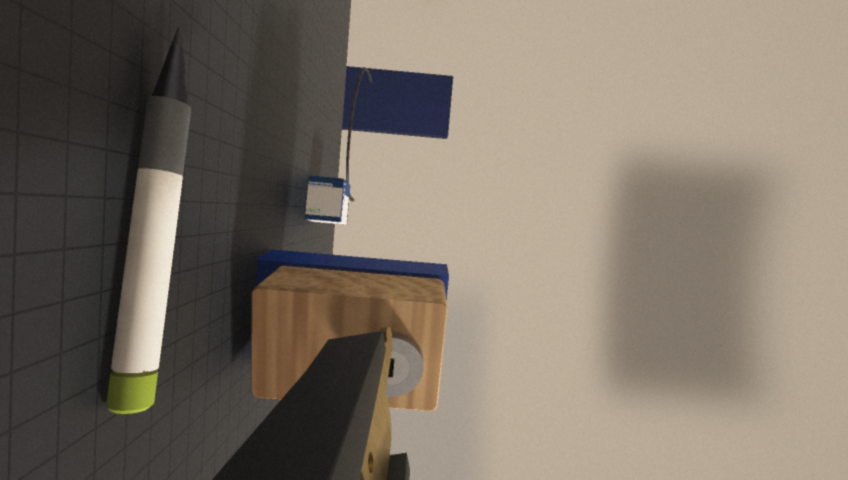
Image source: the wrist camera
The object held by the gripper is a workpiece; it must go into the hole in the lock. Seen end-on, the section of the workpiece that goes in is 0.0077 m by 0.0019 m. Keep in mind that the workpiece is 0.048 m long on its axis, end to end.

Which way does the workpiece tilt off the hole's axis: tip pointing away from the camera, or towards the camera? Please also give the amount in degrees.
14.0 deg towards

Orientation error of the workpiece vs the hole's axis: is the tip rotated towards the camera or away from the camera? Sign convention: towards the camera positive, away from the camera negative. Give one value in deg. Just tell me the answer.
+14.0

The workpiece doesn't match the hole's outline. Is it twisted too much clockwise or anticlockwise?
anticlockwise

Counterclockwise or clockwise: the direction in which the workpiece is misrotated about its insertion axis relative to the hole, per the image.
counterclockwise

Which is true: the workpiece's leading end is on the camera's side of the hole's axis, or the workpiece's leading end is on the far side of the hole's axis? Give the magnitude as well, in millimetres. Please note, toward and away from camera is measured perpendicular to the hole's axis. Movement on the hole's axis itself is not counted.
29 mm to the camera's side

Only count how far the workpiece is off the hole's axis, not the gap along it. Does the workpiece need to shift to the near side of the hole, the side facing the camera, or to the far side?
far
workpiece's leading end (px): (387, 330)
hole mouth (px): (391, 367)
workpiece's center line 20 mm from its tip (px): (378, 381)
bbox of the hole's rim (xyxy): [387, 357, 394, 377]
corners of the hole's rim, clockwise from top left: (388, 357), (394, 358), (393, 377), (387, 377)

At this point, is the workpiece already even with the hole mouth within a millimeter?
no
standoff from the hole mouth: 32 mm
